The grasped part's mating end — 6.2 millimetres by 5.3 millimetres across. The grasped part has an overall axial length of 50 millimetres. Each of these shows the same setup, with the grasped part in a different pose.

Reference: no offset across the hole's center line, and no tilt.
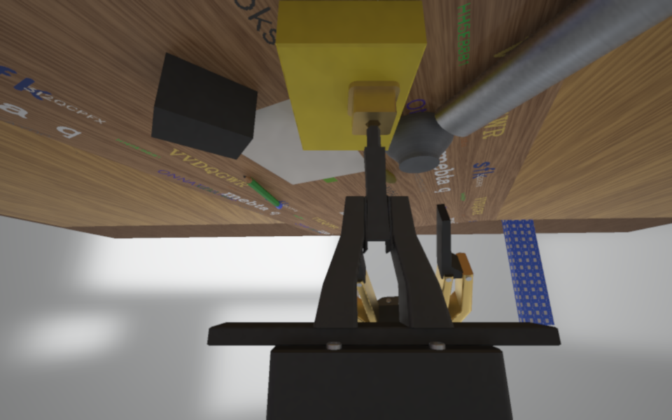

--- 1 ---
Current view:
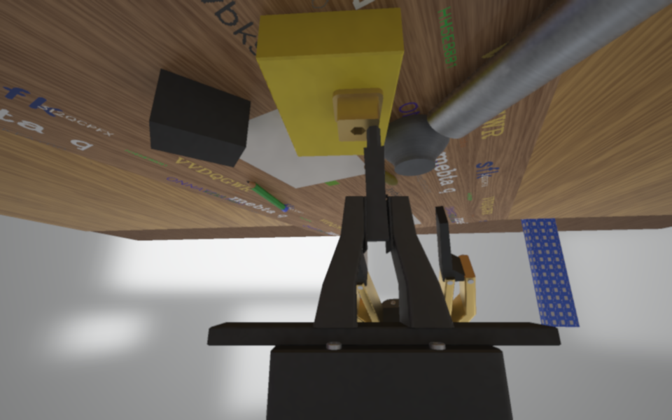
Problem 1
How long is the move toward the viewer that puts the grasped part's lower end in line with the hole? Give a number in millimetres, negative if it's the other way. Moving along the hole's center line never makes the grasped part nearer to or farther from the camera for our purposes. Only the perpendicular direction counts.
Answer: -1.0
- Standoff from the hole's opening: 0.2 mm

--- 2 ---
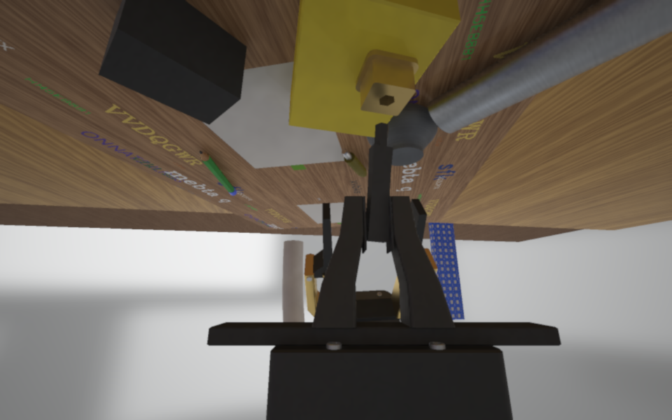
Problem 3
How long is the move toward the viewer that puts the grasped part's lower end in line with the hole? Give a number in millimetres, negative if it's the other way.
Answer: 5.5
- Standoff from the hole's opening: 8.1 mm

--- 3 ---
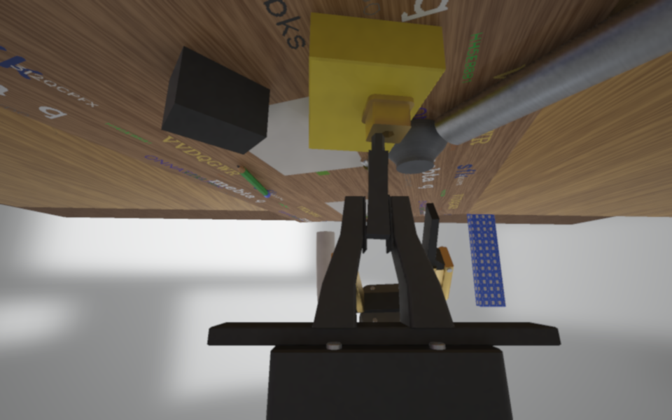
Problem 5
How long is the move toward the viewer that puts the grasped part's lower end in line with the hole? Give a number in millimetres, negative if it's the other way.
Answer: -5.1
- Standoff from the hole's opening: 3.6 mm

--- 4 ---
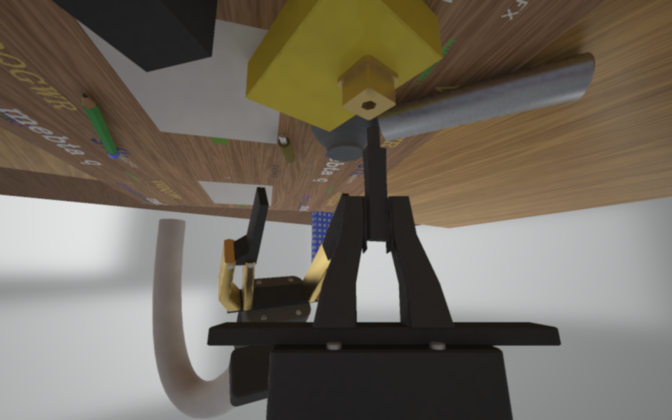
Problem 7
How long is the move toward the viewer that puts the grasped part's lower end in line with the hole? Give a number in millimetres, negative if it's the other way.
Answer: 1.4
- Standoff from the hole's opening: 10.9 mm

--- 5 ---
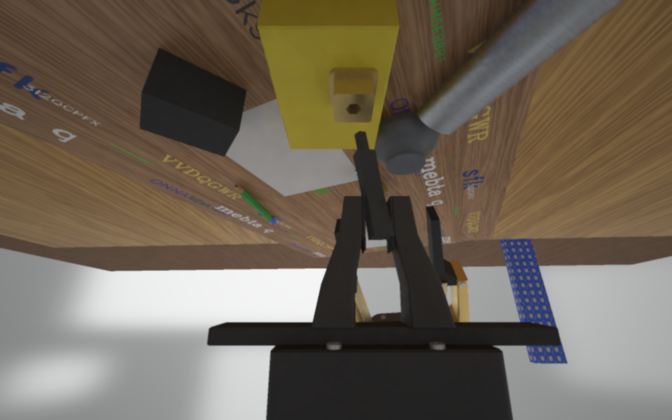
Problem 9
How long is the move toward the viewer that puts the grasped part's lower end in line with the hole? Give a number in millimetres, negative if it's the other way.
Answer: 5.0
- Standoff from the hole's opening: 10.8 mm

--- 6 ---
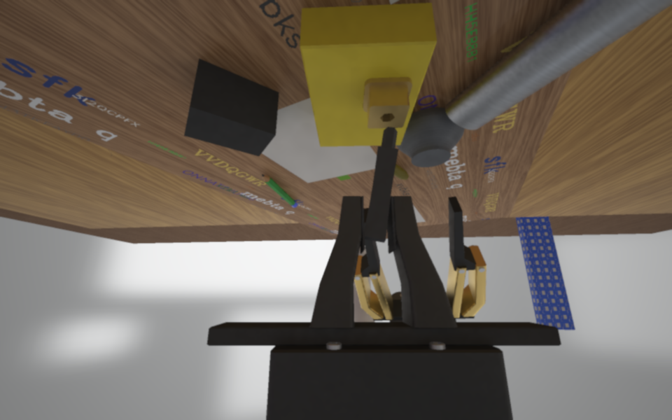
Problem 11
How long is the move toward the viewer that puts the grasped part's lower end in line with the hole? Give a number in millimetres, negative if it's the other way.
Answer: -6.8
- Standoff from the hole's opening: 11.8 mm

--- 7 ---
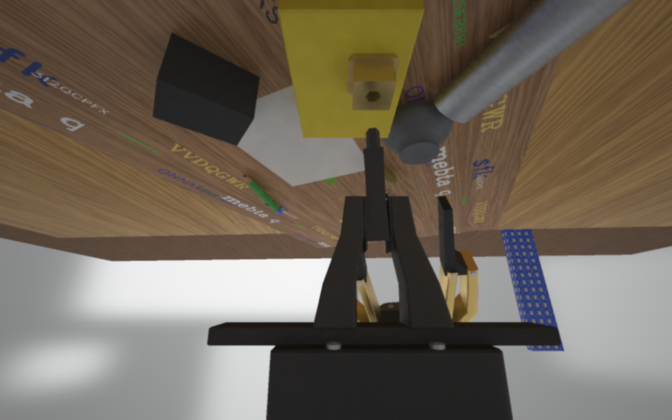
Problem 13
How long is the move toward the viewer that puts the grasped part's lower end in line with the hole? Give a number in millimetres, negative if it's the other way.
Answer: 5.6
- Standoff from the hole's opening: 14.4 mm
